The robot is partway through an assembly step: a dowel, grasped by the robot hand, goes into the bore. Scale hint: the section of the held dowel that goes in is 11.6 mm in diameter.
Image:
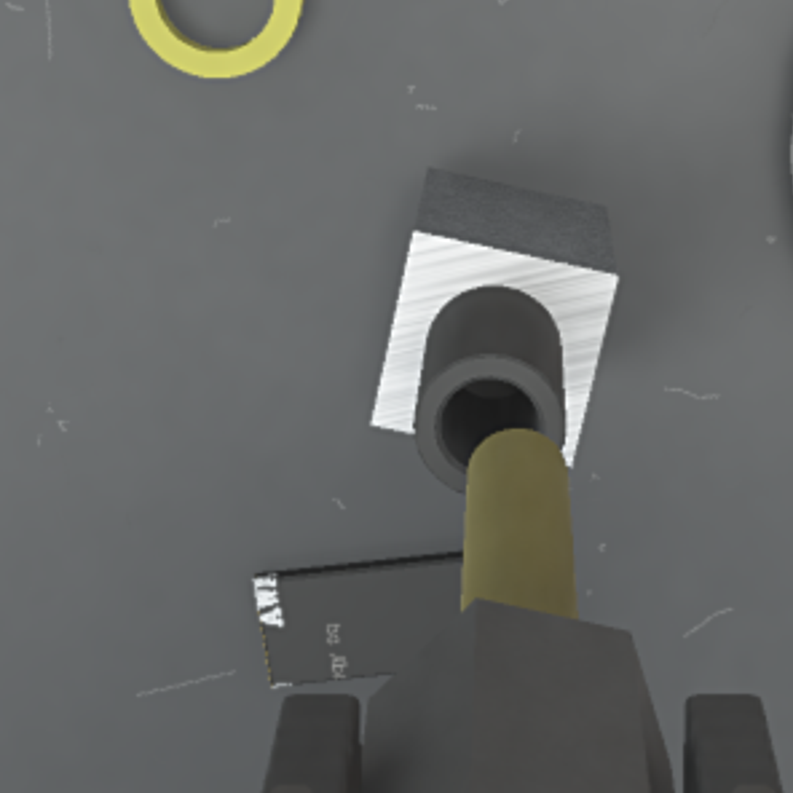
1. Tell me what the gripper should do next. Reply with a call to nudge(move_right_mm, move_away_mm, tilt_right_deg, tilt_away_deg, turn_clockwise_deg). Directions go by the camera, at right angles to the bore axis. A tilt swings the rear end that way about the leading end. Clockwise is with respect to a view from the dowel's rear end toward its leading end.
nudge(-3.5, 1.0, -1, -3, 0)

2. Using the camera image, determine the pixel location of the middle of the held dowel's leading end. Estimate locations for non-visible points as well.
[517, 475]

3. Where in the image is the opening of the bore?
[489, 428]

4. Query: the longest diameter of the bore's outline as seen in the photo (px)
99 px

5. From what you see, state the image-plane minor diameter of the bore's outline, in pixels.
93 px

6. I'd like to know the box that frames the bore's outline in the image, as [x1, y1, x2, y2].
[440, 381, 539, 474]

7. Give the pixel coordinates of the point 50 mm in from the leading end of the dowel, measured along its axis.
[520, 728]

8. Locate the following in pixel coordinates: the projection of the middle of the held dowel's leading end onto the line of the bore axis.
[487, 482]

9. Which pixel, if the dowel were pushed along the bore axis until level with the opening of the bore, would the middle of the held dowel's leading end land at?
[518, 421]

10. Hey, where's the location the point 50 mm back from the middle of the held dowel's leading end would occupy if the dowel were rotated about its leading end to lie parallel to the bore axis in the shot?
[516, 700]

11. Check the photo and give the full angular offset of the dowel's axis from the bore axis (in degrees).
3 degrees
